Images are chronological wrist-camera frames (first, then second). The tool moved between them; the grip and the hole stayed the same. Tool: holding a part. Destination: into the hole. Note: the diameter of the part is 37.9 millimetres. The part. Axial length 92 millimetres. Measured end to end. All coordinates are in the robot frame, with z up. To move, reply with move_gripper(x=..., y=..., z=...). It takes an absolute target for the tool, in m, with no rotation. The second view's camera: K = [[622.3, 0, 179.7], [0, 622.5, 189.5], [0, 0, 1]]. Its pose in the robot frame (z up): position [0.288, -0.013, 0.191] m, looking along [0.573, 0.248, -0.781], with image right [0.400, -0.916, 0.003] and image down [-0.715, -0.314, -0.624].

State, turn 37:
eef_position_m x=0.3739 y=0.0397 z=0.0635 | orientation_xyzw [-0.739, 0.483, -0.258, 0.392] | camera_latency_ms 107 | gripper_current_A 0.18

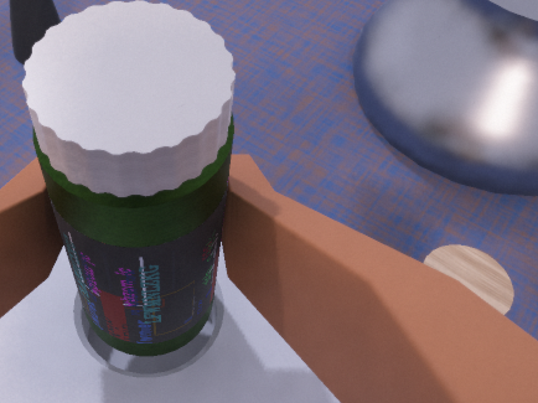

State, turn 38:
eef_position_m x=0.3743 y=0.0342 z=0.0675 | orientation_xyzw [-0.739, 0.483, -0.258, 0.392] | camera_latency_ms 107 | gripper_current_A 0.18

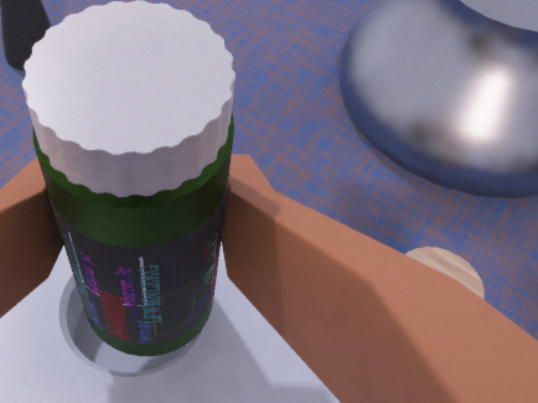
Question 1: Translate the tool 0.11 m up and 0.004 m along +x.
move_gripper(x=0.3783, y=0.0342, z=0.1775)
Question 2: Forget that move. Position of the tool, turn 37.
x=0.3739 y=0.0397 z=0.0635
